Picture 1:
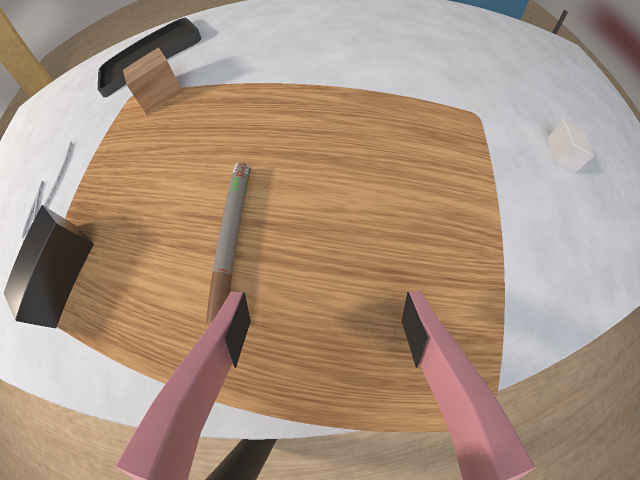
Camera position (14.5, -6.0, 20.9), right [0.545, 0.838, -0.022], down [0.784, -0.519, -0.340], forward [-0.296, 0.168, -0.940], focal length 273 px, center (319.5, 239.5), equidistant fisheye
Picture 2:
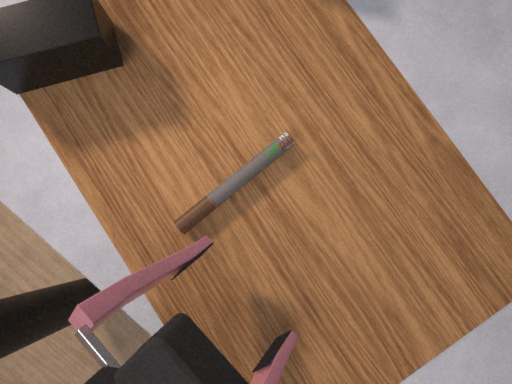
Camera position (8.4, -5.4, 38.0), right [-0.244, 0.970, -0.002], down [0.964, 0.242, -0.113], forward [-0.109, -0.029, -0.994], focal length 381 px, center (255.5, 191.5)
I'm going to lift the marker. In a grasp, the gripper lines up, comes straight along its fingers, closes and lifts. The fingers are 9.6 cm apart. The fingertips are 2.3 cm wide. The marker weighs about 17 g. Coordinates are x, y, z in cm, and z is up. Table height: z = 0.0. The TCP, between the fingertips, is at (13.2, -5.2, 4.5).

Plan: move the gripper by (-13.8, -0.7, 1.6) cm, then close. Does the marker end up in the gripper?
No.

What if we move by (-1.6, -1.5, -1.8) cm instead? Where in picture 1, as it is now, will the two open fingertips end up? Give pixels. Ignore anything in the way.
(227, 301) and (366, 303)

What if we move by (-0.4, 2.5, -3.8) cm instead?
(286, 291) and (412, 289)
